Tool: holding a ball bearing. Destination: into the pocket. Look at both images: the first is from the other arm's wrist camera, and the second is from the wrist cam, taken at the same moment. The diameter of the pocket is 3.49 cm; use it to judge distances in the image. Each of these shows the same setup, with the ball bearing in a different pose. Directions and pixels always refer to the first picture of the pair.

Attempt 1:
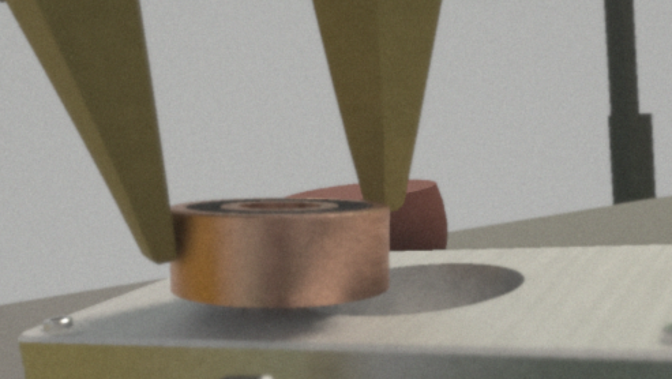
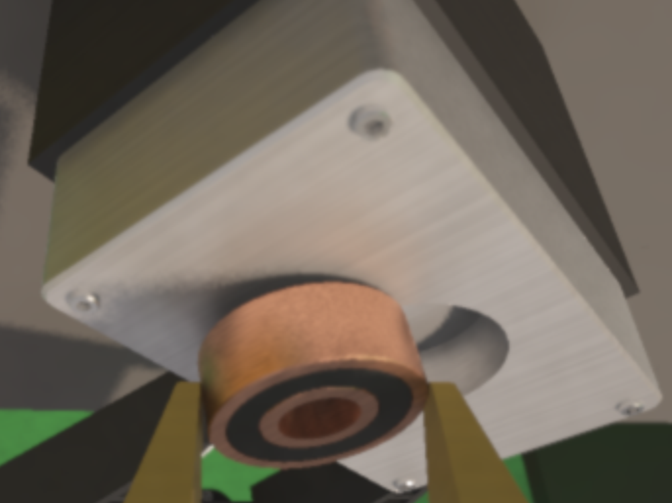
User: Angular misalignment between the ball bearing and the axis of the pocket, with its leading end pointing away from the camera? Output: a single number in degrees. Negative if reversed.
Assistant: -2.1
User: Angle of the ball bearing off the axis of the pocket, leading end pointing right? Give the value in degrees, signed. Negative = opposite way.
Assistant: -6.4
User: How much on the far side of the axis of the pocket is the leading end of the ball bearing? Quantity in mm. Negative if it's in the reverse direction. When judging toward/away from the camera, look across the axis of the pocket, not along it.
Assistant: 1.4
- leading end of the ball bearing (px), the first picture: (280, 286)

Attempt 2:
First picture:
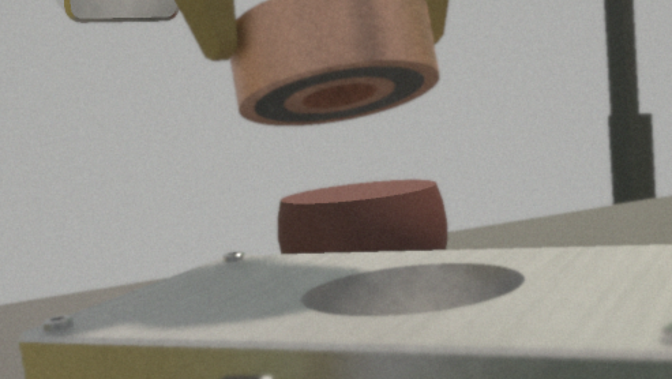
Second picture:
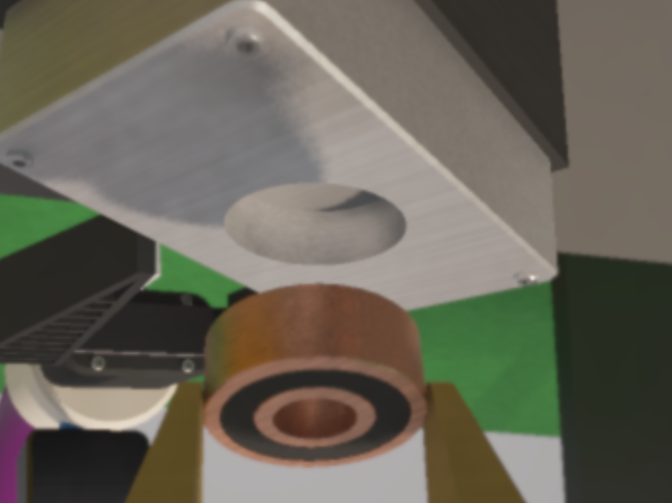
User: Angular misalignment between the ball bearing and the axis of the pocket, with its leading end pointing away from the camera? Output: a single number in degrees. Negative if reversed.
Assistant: -15.8
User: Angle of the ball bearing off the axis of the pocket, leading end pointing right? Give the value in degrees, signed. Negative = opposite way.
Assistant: 4.0
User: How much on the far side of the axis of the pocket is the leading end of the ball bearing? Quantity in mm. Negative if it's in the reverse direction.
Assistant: 15.8
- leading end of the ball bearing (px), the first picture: (339, 96)

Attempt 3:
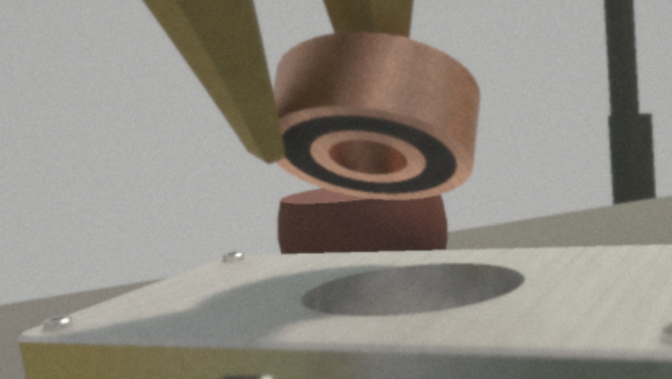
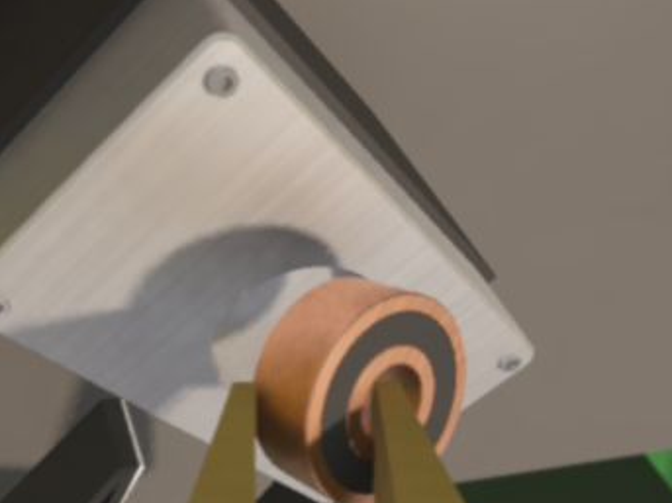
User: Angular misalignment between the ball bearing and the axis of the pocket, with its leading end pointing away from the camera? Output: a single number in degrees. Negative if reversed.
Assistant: -29.7
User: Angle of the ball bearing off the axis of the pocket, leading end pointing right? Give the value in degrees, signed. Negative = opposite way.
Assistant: -12.7
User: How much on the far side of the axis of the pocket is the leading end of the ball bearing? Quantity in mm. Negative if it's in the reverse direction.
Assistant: 8.7
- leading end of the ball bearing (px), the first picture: (367, 157)
